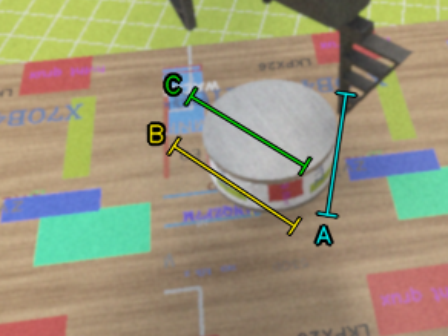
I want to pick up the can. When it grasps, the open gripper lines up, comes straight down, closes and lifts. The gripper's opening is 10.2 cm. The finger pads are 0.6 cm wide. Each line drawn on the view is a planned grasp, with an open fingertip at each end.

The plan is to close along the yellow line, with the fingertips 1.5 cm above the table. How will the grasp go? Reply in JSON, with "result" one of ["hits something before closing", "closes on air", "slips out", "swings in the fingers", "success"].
{"result": "slips out"}
